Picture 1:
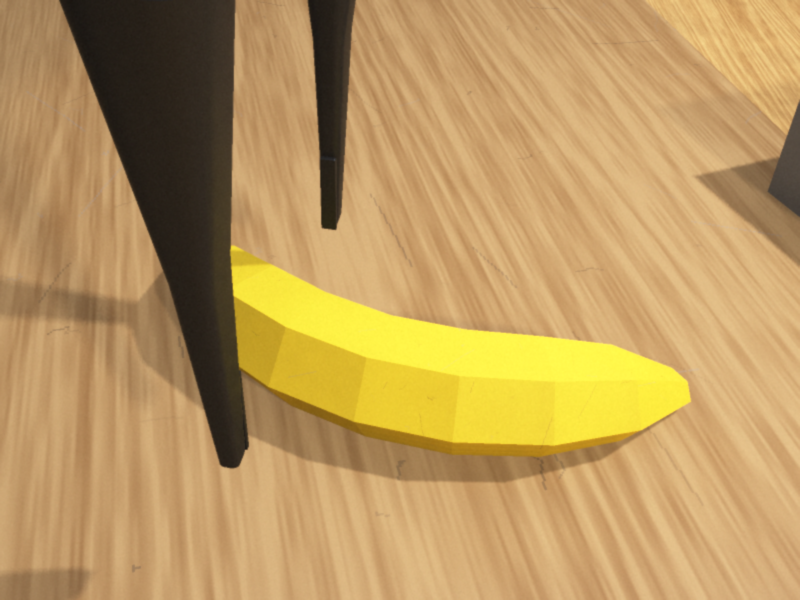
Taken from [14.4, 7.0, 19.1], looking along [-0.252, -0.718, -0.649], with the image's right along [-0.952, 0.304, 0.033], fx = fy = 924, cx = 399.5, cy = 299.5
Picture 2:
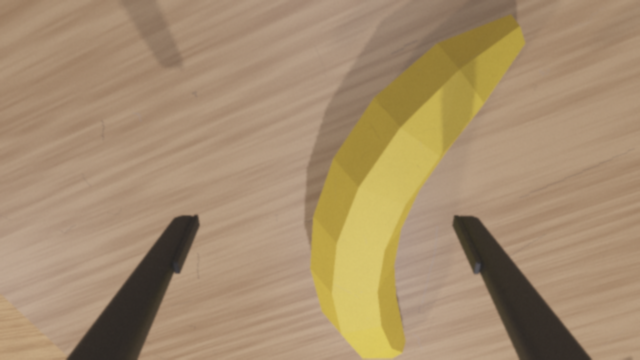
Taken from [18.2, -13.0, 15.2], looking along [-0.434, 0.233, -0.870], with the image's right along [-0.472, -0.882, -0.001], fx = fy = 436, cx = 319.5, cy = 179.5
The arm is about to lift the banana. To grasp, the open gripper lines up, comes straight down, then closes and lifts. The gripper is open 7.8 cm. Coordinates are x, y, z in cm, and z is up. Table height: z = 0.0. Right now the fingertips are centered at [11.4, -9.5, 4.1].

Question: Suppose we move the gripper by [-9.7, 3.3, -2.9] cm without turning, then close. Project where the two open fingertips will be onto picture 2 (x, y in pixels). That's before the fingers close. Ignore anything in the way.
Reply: [277, 359] and [439, 359]

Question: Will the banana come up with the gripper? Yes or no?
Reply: No

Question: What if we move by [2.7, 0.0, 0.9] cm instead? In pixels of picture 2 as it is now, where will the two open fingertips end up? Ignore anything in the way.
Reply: [131, 164] and [426, 164]
